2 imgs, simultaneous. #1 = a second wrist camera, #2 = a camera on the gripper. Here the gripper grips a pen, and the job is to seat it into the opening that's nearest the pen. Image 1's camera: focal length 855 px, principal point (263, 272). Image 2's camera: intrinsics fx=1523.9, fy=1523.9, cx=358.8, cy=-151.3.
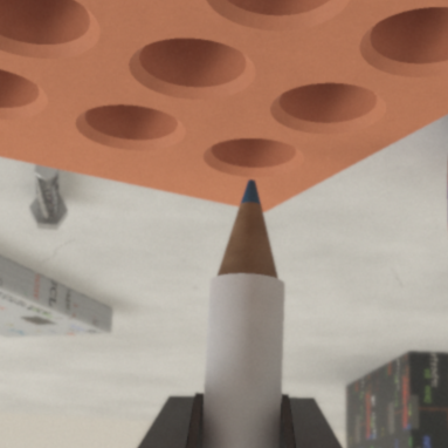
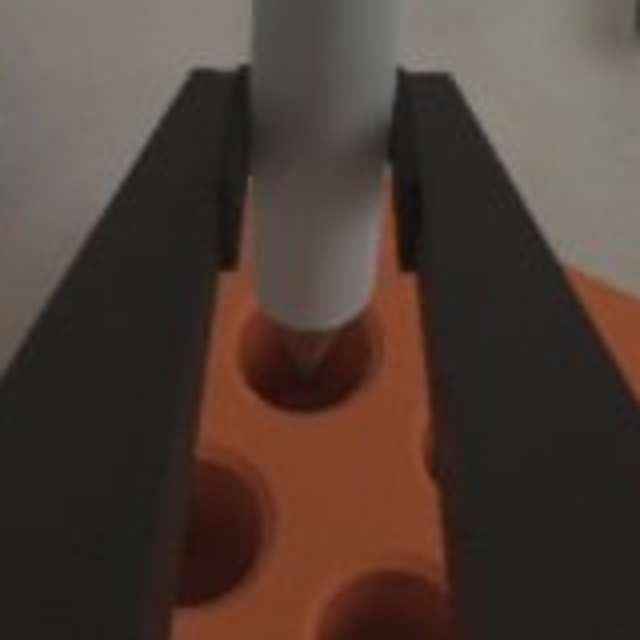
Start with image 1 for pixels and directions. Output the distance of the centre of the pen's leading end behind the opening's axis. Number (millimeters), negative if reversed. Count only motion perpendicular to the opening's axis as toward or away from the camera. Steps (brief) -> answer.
Image 1: leading end at (251, 180), opening at (253, 158)
Image 2: leading end at (306, 368), opening at (304, 343)
Let g be the gap along the axis, d the offset away from image 1's camera, and s the offset to the right in image 1
s ≈ -0.2 mm
In image 1 it looks 3.0 mm out along the axis: 0.92 g + 0.38 d = 3.0
In image 2 it looks -2.0 mm out along the axis: 0.51 g + 0.86 d = -2.0
Solving: g = 5.6 mm, d = -5.6 mm
Answer: -5.6

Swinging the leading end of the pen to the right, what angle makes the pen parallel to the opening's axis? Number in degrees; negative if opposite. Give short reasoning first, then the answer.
Leading end at (251, 180)
30 mm back along its center line: (242, 402)
If it were straight, that would be at (246, 402)
The difference has a component of 3.9 px to the left
At about 7.86 px/mm, that's 3.9 / 7.86 = 0.5 mm
Its tail end leans asin(0.5 / 30) = 1° that way, so its leading end points to the right
Answer: -1
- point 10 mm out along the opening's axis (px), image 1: (252, 224)
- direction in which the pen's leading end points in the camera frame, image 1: [0.04, -0.97, 0.26]
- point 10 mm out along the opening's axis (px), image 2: (305, 282)
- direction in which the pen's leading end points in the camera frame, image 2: [-0.05, 0.75, 0.66]
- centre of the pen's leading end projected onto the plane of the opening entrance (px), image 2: (305, 401)
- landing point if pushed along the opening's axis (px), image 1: (252, 143)
